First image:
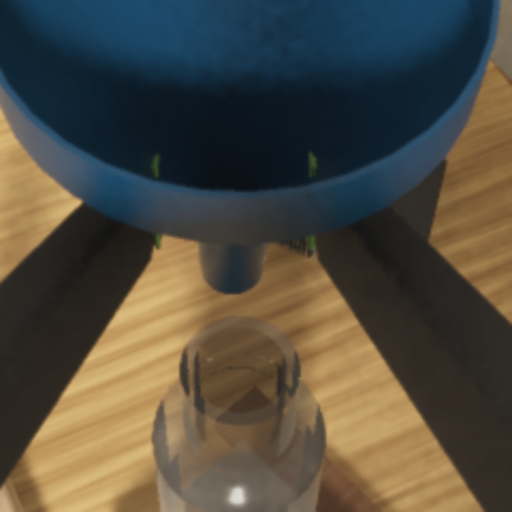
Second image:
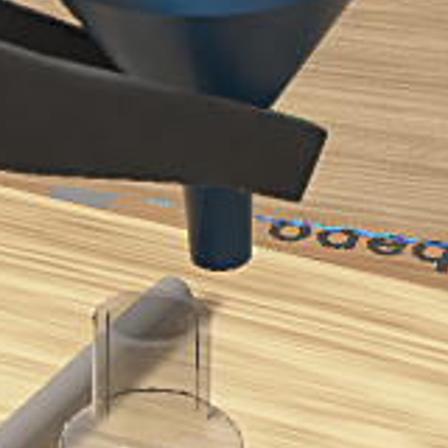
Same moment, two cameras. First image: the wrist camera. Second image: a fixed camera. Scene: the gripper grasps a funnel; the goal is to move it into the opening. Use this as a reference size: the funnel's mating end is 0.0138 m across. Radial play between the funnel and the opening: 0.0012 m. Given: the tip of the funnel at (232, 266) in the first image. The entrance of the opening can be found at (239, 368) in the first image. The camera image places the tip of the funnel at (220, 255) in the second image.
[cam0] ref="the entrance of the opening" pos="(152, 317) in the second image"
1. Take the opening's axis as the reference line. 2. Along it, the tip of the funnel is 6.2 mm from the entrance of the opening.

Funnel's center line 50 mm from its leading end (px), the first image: (235, 95)
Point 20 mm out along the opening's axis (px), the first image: (240, 309)
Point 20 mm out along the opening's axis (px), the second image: (153, 216)
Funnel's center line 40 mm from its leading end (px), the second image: (212, 56)
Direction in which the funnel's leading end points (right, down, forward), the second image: [-0.01, 0.86, 0.51]
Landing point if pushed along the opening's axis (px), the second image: (220, 285)
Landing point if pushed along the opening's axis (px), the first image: (232, 285)
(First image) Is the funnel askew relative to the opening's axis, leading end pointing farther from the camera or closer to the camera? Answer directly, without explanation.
Farther
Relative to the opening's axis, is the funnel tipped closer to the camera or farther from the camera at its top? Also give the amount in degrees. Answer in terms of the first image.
Closer, 4°
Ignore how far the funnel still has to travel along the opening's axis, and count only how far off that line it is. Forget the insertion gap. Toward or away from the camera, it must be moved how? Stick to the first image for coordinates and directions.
Toward the camera
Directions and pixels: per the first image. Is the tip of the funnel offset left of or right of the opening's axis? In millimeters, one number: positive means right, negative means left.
-1.5
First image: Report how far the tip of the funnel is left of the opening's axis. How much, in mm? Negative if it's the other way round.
1.5
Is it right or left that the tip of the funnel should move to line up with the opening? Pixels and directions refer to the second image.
Left
